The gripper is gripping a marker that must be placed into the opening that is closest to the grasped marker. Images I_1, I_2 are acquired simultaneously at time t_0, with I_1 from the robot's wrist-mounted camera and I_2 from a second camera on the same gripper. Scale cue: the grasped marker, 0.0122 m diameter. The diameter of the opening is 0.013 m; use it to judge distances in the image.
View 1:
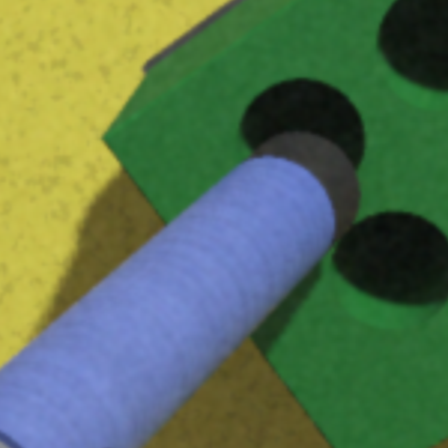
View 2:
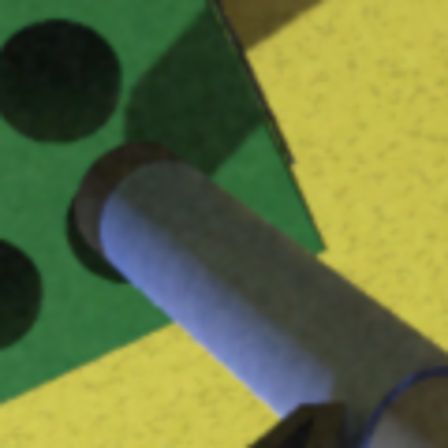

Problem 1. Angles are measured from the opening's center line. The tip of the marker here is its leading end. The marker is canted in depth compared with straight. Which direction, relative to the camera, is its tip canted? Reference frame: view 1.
Toward the camera
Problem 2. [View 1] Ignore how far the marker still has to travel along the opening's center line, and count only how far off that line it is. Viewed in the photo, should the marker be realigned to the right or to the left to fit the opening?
Left
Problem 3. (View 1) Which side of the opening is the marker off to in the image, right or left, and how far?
Right, 1.8 mm
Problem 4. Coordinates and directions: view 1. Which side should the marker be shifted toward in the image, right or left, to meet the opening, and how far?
Left, 1.8 mm
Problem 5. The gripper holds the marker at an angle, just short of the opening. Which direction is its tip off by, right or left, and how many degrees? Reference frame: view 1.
Right, 15 degrees
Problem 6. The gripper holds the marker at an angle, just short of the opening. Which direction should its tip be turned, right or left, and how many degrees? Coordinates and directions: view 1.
Left, 15 degrees
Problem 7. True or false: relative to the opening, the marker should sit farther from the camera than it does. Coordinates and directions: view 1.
False
